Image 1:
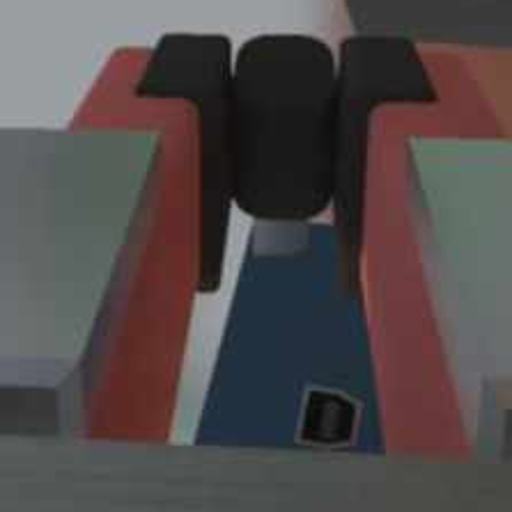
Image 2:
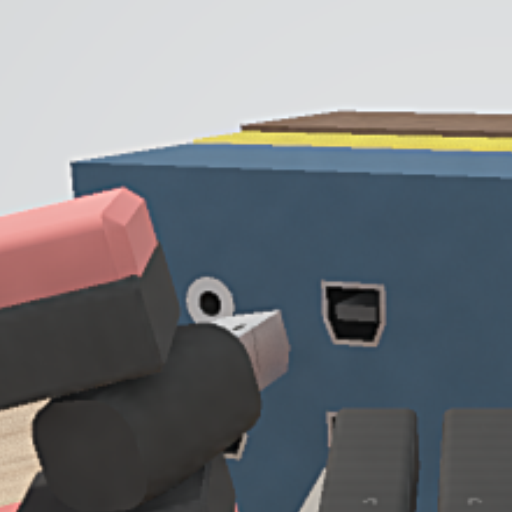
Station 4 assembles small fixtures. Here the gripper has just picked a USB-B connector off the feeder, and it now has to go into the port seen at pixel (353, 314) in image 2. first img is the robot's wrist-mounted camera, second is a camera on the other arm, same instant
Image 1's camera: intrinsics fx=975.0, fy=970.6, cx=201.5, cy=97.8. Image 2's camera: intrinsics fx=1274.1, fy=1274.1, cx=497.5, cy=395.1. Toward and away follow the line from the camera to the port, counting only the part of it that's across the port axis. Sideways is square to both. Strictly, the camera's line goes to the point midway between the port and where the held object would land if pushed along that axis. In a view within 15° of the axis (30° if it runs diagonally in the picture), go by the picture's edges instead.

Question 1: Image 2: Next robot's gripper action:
Tilt the USB-B connector's rear end 5° toward the top of the picture and 3° nearer to the camera, pivoting on its leading end. Roll it 10° clockwise, as seen from its rear end. Move the USB-B connector 2 mm toward the bottom of the picture and 9 mm further from the camera. Then push it straight in.
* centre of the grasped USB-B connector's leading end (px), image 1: (281, 231)
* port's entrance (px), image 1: (329, 418)
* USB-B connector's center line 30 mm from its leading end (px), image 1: (284, 86)
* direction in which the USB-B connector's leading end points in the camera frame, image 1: [0.05, 0.66, 0.75]
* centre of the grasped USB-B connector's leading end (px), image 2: (259, 343)
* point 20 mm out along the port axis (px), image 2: (290, 345)
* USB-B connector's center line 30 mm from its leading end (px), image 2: (105, 445)
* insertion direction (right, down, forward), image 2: [0.32, -0.27, 0.91]
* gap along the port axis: 41 mm
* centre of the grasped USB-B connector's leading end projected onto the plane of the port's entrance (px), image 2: (398, 278)
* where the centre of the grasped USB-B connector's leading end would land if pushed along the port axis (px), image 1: (302, 371)

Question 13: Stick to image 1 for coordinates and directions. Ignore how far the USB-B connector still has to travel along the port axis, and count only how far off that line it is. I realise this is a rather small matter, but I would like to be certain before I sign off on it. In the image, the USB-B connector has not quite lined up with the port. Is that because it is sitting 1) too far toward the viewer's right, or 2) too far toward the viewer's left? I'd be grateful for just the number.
2

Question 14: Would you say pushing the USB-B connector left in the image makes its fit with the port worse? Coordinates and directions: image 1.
Yes
